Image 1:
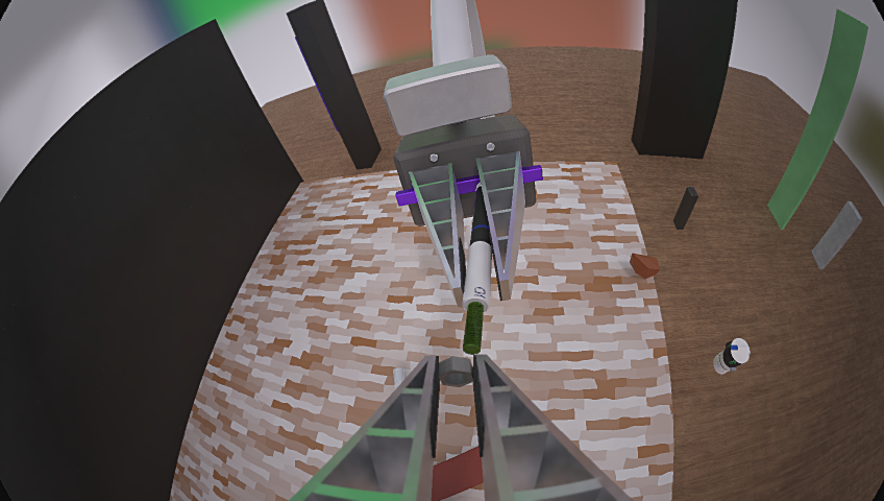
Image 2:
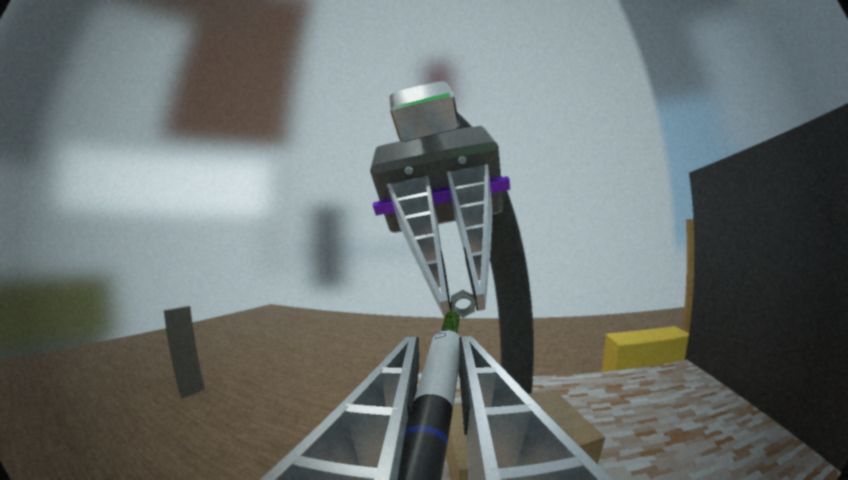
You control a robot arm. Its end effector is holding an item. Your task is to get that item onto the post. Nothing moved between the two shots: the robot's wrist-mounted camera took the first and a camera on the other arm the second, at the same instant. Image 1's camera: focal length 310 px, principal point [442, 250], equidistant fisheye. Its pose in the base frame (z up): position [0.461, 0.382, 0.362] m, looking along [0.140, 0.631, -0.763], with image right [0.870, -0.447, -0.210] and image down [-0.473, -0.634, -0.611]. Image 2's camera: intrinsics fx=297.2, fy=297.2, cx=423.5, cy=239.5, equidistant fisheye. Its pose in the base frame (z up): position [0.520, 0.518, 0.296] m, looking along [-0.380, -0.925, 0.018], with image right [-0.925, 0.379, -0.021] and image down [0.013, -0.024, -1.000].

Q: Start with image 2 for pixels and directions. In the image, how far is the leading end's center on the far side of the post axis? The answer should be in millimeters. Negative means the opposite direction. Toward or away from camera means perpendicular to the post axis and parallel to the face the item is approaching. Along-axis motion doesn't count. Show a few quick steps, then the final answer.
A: Image 2: leading end at [463, 306], post at [452, 317]
Image 1: leading end at [456, 364], post at [471, 350]
Let g be the gap along the axis, d the offset away from image 2's camera, and s the offset to the right in image 2
s ≈ 3.7 mm
In image 2 it looks 5.0 mm out along the axis: 0.46 g - 0.89 d + 0.03 s = 5.0
In image 1 it looks 5.0 mm out along the axis: 0.85 g + 0.51 d + 0.18 s = 5.0
Solving: g = 6.4 mm, d = -2.2 mm
So: -2.2
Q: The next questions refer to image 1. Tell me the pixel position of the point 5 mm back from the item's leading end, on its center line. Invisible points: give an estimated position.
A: [456, 378]
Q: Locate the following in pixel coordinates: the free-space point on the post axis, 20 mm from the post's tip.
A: [464, 407]
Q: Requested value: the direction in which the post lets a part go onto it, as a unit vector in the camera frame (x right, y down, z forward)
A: [0.15, -0.63, 0.76]
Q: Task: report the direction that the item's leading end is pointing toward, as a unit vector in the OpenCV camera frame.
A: [0.01, -0.60, 0.80]
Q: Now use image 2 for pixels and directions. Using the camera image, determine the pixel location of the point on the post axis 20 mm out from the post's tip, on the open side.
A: [456, 297]
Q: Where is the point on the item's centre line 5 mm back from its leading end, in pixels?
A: [462, 301]
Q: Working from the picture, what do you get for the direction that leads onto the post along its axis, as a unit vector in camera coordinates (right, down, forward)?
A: [-0.18, 0.21, -0.96]
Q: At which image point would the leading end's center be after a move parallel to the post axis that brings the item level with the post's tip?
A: [462, 313]
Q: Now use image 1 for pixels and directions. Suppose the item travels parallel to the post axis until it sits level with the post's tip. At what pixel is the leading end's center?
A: [458, 347]
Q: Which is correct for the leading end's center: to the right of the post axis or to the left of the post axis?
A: left
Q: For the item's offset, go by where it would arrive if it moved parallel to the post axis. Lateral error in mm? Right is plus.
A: -4.2 mm
